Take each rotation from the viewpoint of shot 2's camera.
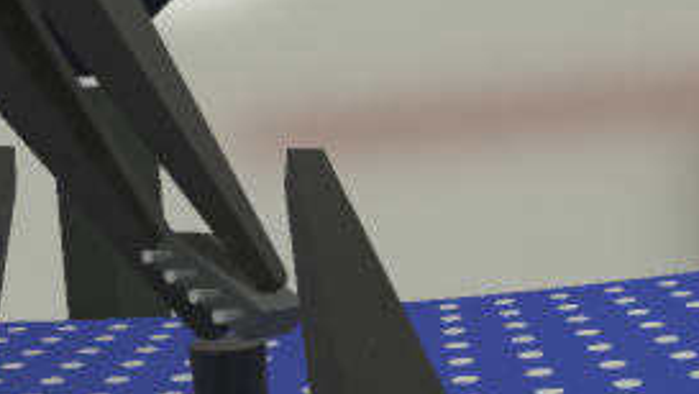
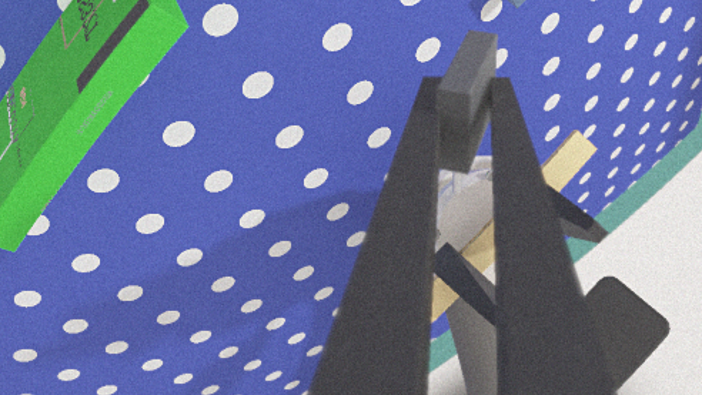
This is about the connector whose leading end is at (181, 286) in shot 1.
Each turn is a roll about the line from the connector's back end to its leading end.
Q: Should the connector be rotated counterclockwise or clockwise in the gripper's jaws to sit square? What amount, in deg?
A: Counterclockwise, 15°
